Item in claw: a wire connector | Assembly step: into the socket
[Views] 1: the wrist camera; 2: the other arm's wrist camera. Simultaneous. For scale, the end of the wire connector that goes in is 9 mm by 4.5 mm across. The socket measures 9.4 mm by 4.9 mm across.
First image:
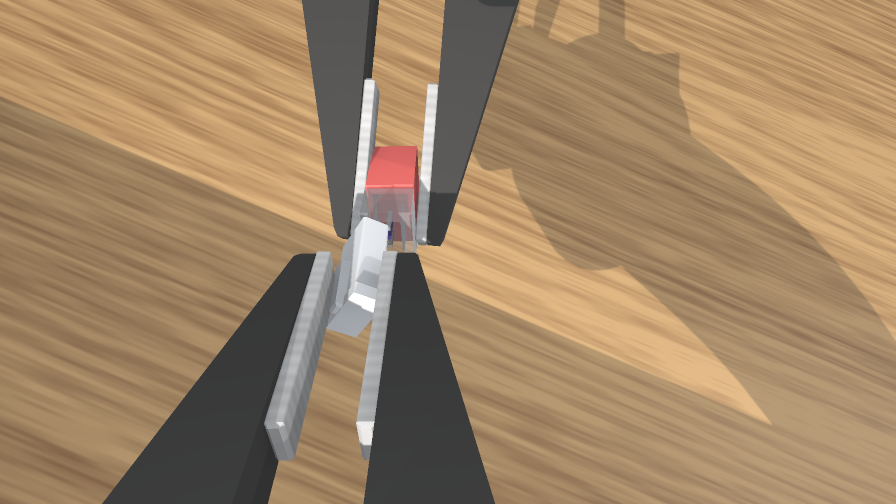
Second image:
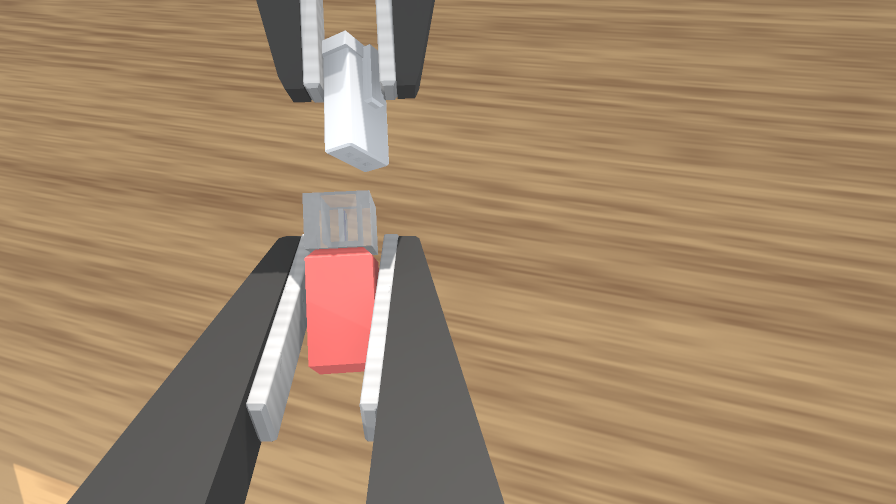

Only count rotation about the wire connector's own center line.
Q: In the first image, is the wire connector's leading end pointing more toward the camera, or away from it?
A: Away

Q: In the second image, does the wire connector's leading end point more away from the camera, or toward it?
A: Toward

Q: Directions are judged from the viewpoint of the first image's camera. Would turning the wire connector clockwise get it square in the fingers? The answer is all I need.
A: No

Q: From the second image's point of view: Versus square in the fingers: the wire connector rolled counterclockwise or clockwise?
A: Counterclockwise

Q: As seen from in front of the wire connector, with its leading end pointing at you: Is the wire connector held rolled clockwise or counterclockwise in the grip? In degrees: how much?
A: Counterclockwise, 32°

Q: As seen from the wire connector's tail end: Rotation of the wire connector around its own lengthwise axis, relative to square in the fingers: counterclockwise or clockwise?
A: Clockwise
